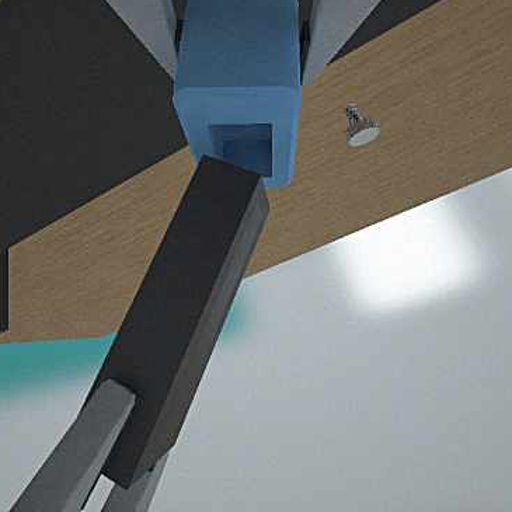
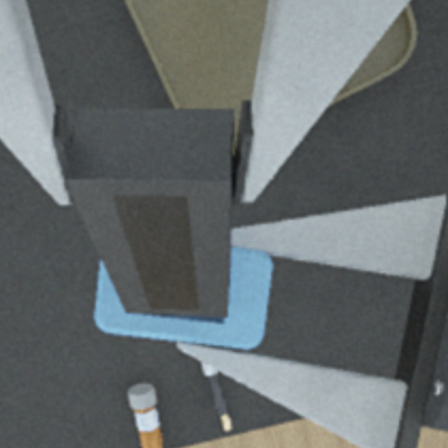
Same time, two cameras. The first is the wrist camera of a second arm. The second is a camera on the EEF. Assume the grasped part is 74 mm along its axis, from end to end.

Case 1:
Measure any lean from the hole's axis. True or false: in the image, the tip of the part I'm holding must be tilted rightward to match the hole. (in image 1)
False

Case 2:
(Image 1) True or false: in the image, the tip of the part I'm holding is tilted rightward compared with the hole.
True

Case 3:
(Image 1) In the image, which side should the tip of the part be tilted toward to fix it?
Left

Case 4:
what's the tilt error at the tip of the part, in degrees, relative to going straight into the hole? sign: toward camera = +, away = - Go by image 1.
+9°

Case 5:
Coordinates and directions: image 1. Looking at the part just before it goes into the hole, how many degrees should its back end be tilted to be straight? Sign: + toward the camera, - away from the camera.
+9°

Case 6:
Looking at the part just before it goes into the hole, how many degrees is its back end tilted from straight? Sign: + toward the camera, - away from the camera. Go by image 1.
-9°
